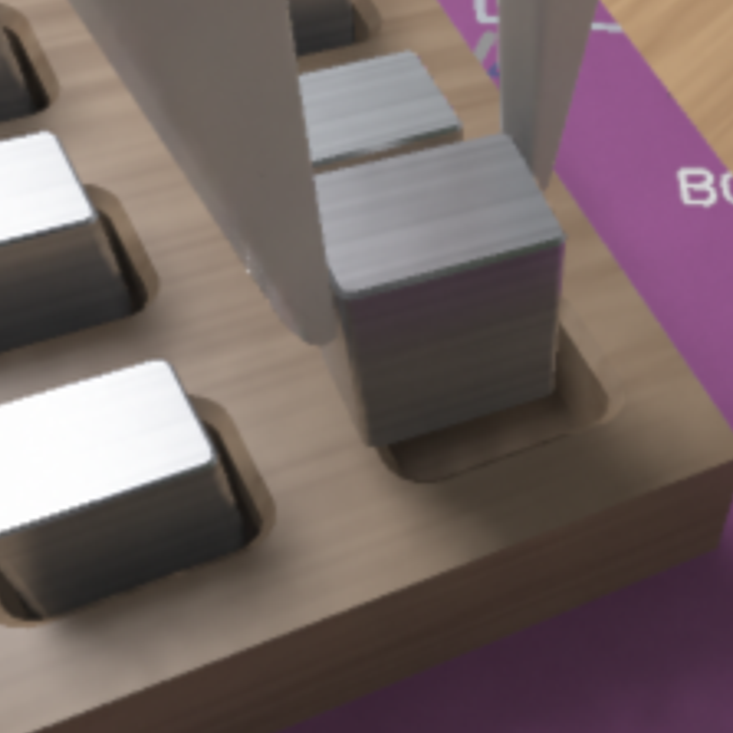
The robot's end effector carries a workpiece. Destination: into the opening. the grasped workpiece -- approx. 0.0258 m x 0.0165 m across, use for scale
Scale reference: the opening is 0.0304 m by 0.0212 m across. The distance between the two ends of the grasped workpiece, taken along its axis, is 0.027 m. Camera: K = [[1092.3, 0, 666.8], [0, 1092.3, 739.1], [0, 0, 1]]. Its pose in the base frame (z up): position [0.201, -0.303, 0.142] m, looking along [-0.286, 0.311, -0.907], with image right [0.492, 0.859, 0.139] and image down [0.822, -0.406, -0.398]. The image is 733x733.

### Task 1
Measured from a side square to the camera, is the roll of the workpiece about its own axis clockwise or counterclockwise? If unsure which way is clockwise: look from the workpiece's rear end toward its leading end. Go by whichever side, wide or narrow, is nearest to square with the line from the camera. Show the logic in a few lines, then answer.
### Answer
Across its leading end, its midline runs from [346, 399] to [527, 347]
Square to the camera, that would run from [339, 372] to [535, 372]
So it's rolled about 19° counterclockwise
Answer: counterclockwise

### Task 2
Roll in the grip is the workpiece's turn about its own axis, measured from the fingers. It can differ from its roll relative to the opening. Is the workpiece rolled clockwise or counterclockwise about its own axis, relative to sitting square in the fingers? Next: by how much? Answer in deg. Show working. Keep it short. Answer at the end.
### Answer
Across its leading end, its midline runs from [346, 399] to [527, 347]
Square in the fingers, that would run from [367, 427] to [506, 321]
So it's rolled about 23° clockwise
Answer: 23° clockwise

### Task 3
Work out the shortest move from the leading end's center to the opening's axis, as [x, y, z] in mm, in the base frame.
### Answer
[1.0, 5.7, 0.0]

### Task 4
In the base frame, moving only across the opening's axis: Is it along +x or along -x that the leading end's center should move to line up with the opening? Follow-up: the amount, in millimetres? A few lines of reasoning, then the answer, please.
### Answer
Move right ≈ 5.6 mm, along [0.40, 0.92, 0.00]
Move farther from the camera ≈ 1.4 mm, along [-0.92, 0.40, 0.00]
x: 5.6 × 0.4 + 1.4 × -0.92 = 1.0 mm
Answer: 1.0 mm +x

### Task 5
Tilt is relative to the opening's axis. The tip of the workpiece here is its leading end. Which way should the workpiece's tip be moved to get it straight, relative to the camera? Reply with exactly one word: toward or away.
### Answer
toward

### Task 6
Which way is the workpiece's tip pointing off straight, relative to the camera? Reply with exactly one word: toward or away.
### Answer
away

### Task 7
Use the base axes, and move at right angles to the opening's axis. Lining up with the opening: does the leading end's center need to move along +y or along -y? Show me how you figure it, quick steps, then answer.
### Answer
Move right ≈ 5.6 mm, along [0.40, 0.92, 0.00]
Move farther from the camera ≈ 1.4 mm, along [-0.92, 0.40, 0.00]
y: 5.6 × 0.92 + 1.4 × 0.4 = 5.7 mm
Answer: +y

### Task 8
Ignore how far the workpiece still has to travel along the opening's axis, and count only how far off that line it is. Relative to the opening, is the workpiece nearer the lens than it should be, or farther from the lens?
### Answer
Nearer

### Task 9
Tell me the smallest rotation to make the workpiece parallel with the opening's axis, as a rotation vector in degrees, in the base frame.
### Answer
[-1, -3, 0]

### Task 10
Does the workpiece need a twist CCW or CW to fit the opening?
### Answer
It needs a 3° twist CCW.
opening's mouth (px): [482, 380]
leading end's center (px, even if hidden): [439, 372]
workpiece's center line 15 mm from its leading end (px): [433, 288]
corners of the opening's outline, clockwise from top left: [341, 356], [548, 291], [621, 403], [409, 478]
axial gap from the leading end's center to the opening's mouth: 2.8 mm
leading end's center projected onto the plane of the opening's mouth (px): [440, 388]
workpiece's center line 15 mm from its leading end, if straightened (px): [432, 282]
